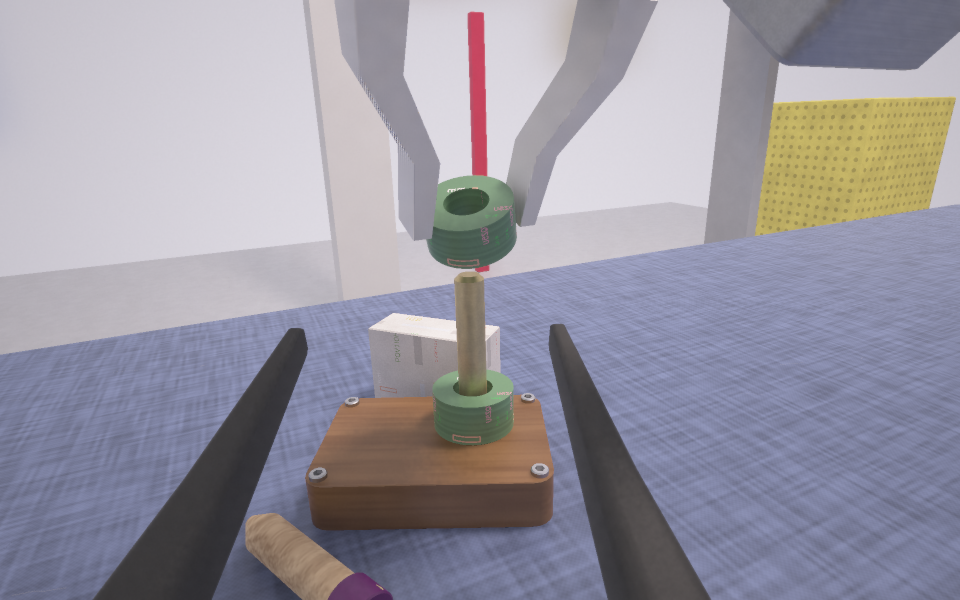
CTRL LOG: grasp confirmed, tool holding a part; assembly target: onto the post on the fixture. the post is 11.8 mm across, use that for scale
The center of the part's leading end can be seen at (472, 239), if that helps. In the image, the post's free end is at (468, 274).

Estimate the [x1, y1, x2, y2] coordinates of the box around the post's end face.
[458, 271, 479, 277]

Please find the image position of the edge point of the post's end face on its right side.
(479, 273)

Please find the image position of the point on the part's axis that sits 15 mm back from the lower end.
(467, 206)

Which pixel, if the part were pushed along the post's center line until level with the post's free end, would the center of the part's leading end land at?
(473, 274)

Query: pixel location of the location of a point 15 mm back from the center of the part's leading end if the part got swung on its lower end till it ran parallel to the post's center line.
(470, 199)

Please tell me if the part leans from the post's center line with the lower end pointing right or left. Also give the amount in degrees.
Right, 6°

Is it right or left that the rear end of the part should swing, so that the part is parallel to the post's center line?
Right

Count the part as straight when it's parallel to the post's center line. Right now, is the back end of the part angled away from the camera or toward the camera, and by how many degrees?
Toward the camera, 26 degrees

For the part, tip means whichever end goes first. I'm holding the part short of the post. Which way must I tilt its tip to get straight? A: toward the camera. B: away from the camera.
A

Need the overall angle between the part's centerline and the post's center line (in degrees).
27°
